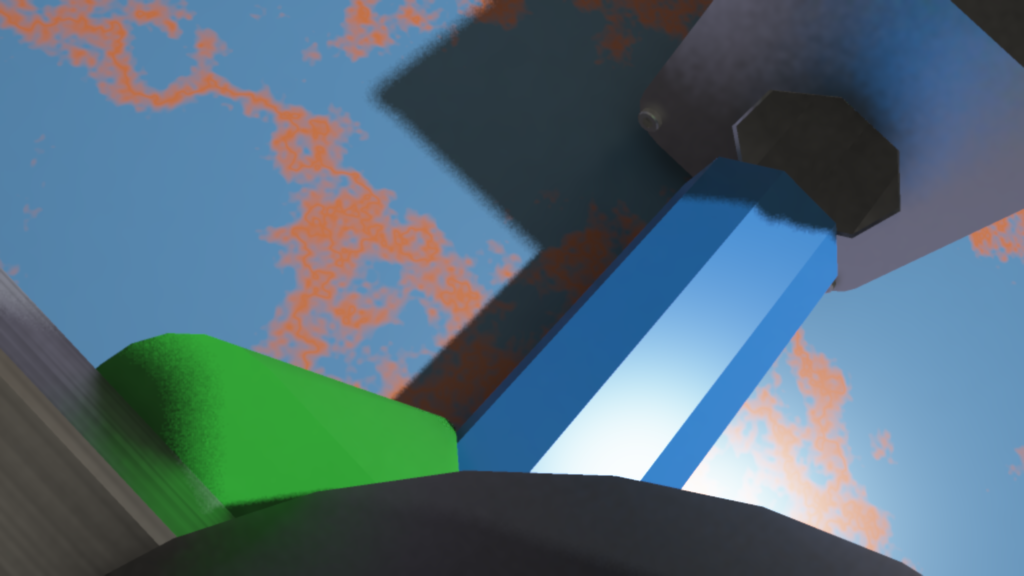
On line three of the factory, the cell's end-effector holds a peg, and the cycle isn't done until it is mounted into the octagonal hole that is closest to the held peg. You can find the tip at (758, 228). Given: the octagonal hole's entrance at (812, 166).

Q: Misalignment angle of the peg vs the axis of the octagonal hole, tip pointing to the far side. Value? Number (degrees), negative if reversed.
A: 0
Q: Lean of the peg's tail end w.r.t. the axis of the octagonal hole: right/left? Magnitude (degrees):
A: 0 deg
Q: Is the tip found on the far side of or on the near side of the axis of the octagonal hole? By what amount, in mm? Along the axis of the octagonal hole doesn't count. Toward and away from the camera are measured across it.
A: 9 mm to the far side
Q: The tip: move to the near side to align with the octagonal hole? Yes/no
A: Yes
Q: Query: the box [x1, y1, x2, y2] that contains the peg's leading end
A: [685, 158, 837, 291]
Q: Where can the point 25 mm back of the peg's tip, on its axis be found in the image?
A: (695, 304)
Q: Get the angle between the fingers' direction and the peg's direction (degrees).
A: 66
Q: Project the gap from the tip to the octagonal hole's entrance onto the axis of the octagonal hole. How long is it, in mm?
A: 15 mm
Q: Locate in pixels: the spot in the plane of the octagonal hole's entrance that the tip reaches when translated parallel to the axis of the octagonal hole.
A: (792, 186)
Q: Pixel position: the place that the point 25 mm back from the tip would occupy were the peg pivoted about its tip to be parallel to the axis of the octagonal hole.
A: (695, 304)
